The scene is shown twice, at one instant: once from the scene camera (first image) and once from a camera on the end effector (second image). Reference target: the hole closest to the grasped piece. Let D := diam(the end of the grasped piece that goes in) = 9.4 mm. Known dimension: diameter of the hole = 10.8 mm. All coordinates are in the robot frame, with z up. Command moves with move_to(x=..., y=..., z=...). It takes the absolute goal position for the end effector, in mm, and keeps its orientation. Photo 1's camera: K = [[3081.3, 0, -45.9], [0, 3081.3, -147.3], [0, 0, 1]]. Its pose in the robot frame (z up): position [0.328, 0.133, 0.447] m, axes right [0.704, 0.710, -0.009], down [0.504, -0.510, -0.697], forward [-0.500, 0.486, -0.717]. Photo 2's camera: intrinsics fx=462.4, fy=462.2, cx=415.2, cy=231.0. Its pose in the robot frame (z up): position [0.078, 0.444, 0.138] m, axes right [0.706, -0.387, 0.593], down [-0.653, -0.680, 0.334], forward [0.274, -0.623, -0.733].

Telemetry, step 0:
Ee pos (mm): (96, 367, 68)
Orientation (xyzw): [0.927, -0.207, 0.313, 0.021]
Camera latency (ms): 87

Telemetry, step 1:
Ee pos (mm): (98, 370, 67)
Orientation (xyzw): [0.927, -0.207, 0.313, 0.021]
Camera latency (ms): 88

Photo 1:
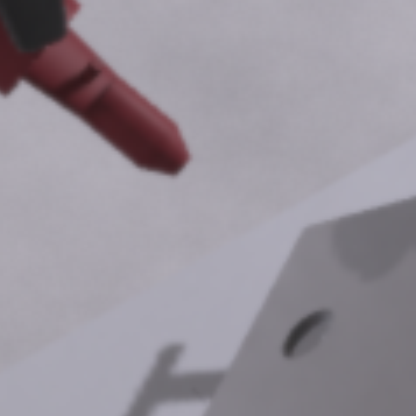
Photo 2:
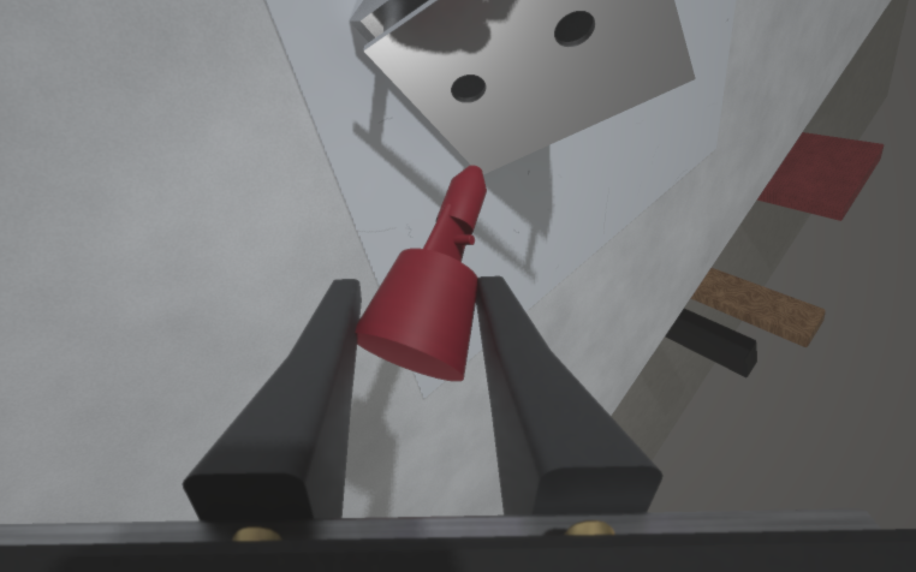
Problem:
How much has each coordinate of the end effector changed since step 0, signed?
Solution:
(2, 3, -1)

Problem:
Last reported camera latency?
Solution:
88 ms
